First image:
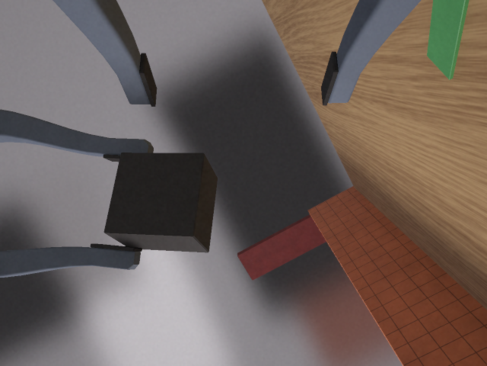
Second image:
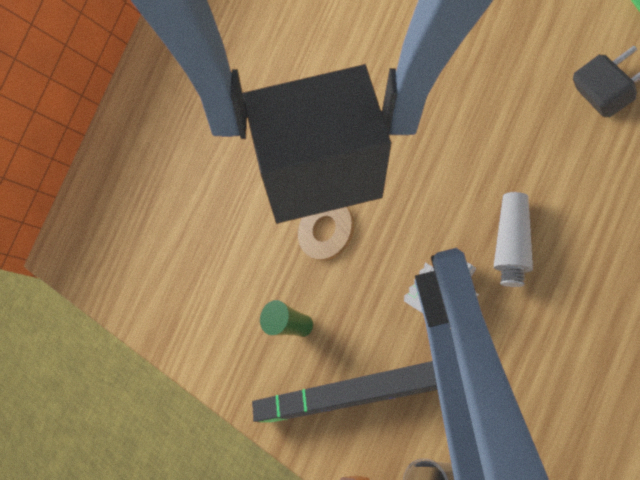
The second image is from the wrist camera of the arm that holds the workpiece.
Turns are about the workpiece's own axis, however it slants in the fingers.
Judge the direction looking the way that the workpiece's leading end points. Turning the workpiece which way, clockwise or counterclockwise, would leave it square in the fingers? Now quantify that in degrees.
clockwise, 13 deg
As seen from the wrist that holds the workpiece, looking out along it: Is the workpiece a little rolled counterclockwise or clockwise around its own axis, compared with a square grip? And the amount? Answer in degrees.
counterclockwise, 13 deg
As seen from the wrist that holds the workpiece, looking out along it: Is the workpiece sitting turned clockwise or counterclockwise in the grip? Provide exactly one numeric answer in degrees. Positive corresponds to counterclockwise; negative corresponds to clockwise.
13
